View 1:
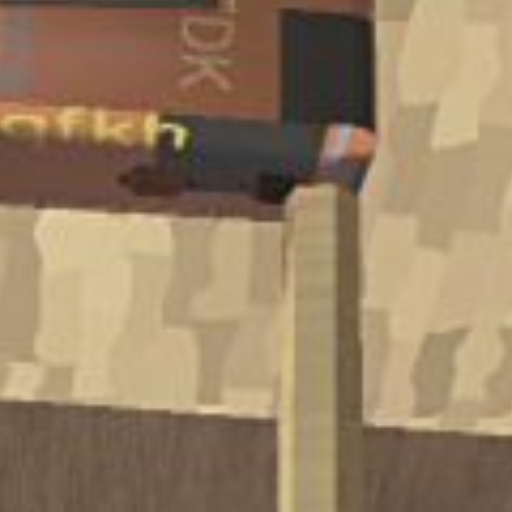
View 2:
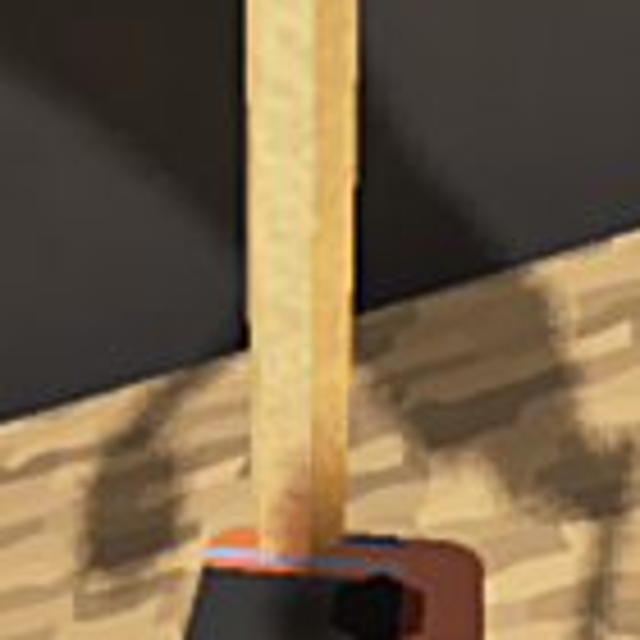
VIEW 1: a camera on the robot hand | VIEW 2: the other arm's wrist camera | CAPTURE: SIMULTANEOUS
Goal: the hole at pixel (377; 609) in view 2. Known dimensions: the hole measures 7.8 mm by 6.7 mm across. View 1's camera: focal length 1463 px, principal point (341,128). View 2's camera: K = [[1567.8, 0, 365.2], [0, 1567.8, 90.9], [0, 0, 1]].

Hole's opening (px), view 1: (278,189)
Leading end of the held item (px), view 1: (321,197)
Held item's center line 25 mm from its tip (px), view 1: (321,465)
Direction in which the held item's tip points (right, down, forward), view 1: [-0.01, -0.88, 0.48]
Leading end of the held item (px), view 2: (298,532)
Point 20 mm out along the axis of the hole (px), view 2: (385,381)
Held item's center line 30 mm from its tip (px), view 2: (300,172)
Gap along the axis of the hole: 3.6 mm
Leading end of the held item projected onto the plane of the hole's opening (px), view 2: (298,570)
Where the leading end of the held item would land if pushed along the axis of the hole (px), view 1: (321,162)

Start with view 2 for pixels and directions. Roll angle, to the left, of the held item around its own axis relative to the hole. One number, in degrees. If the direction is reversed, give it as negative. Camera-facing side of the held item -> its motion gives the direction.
-19

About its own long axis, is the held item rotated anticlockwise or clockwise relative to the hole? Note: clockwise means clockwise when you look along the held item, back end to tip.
Anticlockwise

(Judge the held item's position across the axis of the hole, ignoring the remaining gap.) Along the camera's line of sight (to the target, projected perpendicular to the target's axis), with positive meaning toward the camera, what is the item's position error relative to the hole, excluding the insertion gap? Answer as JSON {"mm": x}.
{"mm": -3.9}

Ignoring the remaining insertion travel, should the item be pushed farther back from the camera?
No.

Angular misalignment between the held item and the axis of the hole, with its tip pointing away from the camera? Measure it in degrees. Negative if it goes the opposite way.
0

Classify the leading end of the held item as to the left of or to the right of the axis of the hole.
Left

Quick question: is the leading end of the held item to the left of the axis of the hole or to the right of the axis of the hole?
Left
